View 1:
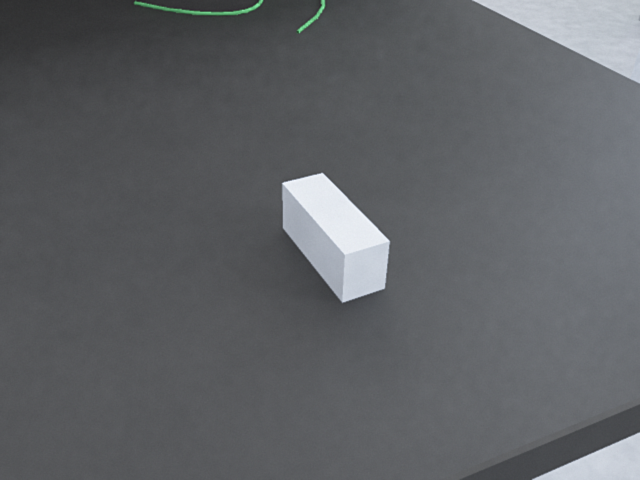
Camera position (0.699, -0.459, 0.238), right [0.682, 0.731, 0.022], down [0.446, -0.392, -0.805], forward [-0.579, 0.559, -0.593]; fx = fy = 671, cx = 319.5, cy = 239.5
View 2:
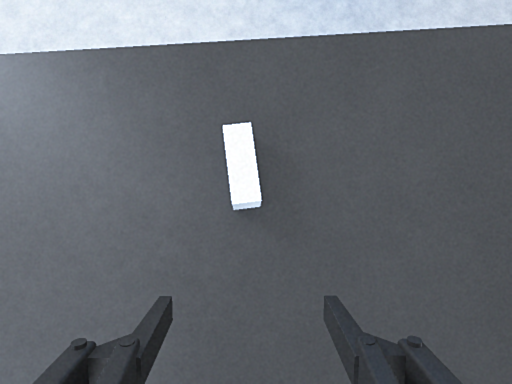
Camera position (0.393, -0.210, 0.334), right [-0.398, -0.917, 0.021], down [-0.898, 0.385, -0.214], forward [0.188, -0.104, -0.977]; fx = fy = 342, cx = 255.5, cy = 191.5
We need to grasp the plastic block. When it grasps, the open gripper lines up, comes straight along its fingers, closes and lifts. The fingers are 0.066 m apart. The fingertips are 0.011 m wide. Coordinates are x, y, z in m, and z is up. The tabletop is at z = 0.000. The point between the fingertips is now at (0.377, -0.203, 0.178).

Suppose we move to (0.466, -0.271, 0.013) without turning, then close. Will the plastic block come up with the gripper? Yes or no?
No

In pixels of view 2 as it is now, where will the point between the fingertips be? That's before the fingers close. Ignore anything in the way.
(276, 170)

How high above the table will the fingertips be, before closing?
0.013 m
